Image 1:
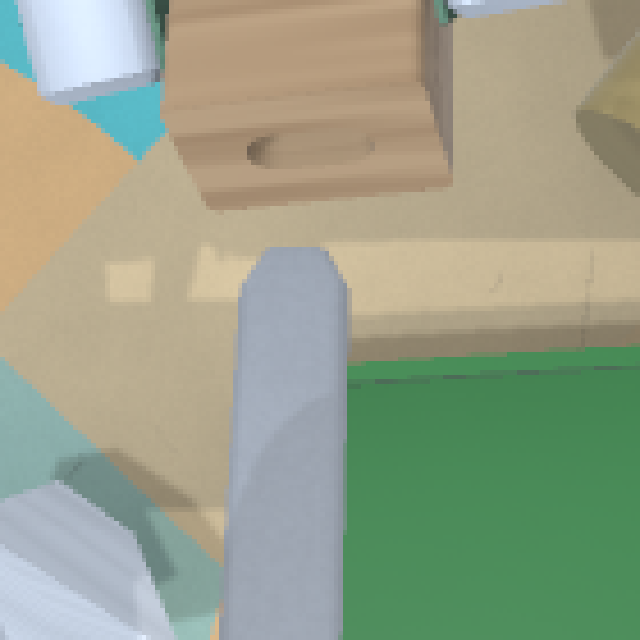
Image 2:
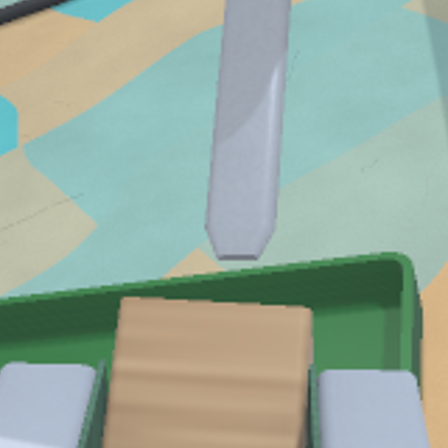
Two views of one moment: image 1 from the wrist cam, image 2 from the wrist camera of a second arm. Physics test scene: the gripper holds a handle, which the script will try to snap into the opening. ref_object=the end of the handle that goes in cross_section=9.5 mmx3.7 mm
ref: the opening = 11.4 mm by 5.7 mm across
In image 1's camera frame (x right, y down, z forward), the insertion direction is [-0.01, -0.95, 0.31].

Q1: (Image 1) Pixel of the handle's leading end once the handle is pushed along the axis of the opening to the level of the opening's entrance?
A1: (299, 156)
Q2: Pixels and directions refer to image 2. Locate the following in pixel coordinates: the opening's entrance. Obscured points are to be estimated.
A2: (220, 328)
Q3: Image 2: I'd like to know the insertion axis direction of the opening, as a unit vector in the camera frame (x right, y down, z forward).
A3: [-0.07, 0.91, -0.40]
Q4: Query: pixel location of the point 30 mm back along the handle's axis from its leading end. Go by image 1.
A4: (283, 561)
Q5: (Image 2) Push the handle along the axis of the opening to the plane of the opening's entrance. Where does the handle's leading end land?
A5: (230, 331)
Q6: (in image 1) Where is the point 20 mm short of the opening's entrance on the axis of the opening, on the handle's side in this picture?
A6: (304, 348)
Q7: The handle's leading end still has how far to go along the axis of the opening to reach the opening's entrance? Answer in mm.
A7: 10 mm
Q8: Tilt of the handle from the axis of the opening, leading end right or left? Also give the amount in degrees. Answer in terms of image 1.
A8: Right, 0.8°
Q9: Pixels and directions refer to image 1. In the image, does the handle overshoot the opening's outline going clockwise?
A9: Yes.
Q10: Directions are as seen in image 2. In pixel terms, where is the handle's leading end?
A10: (237, 257)
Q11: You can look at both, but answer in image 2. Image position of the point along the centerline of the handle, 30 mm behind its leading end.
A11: (254, 52)
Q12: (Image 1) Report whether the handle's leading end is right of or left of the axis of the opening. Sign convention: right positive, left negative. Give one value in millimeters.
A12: -1
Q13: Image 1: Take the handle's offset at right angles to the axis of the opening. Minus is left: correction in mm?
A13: 1 mm
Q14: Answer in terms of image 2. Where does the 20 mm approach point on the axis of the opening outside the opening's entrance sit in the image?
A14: (235, 187)
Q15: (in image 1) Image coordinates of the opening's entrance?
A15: (310, 149)
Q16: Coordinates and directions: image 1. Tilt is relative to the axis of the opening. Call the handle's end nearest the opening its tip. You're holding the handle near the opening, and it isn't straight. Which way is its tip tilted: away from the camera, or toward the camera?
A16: away
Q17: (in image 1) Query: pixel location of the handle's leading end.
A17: (296, 255)
